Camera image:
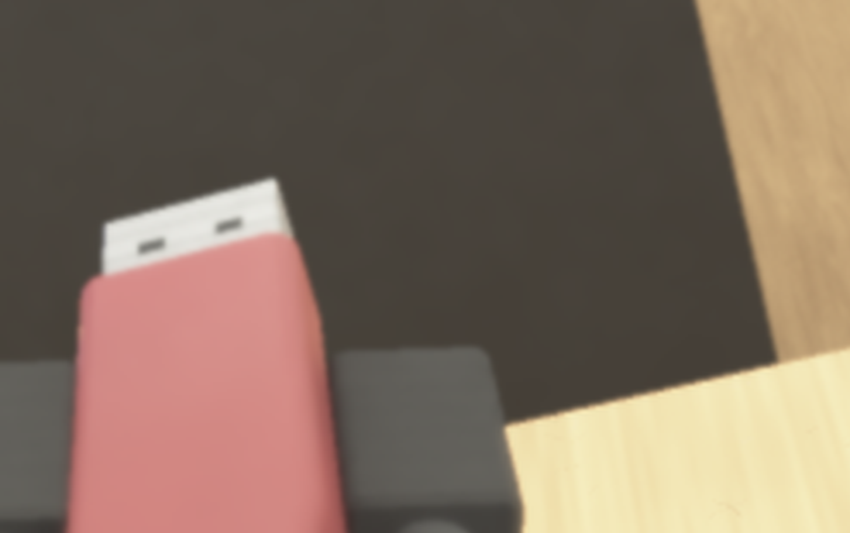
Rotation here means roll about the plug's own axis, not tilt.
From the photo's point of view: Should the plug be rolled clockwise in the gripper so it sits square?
yes

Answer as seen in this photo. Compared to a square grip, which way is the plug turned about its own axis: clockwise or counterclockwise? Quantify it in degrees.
counterclockwise, 14°

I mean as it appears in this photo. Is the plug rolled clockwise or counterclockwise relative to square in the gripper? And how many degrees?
counterclockwise, 14°
